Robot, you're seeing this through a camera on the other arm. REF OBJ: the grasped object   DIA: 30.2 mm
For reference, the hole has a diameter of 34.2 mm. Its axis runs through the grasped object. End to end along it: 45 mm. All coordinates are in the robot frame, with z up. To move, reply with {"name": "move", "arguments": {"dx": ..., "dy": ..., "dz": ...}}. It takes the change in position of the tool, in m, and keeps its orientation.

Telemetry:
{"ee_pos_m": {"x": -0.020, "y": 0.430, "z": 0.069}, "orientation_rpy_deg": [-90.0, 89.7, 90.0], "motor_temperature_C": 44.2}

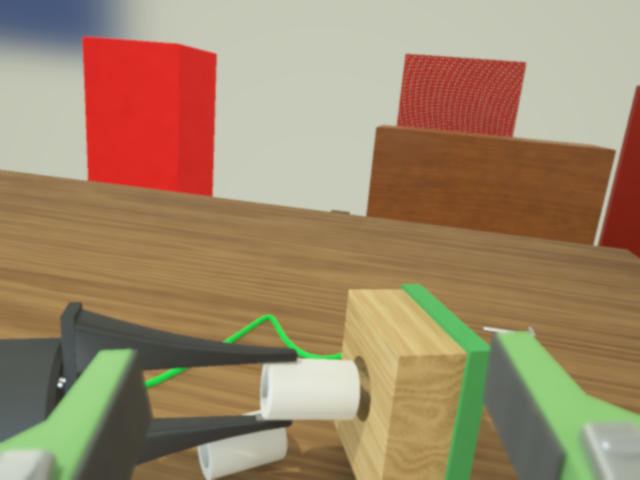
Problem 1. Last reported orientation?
[-90.0, 89.7, 90.0]
